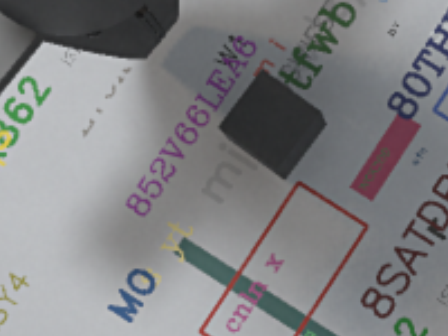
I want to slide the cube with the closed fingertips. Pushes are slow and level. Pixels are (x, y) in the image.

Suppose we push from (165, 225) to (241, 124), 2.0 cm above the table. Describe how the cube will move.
It slides, and turns clockwise by about 20° (seen from above).
